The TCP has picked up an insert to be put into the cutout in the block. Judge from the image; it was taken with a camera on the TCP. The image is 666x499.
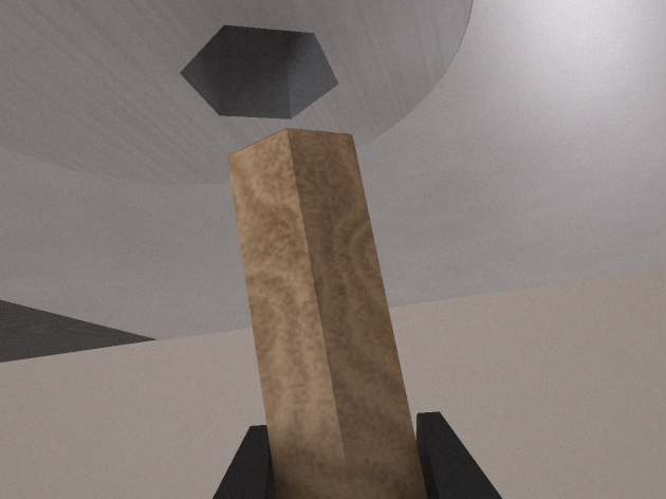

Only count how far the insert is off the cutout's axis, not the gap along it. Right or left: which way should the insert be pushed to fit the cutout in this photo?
It should be pushed to the left.

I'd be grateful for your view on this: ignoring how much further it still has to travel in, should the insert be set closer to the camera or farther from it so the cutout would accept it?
closer

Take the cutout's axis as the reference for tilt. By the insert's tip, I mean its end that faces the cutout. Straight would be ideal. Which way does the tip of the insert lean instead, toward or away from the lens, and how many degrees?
Toward the lens, 4.8°

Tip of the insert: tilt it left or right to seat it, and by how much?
Right by 5.2°

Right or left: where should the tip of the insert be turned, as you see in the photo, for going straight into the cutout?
right

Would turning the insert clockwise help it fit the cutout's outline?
No.
